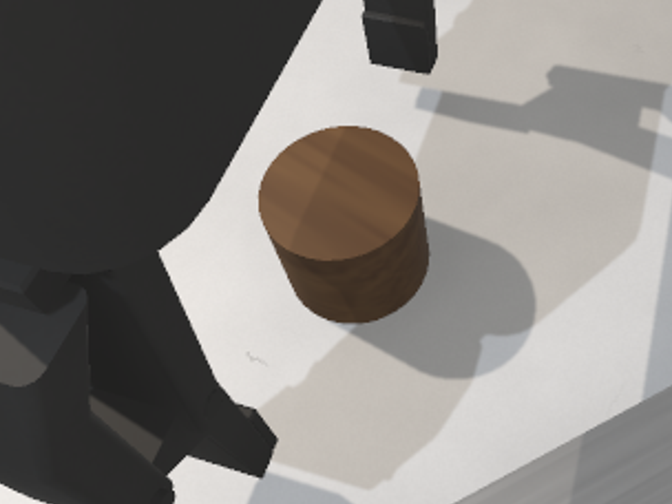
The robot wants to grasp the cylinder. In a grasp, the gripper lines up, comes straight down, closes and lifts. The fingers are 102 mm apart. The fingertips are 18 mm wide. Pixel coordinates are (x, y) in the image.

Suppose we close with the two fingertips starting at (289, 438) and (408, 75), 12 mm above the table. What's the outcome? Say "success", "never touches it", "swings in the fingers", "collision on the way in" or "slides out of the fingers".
success
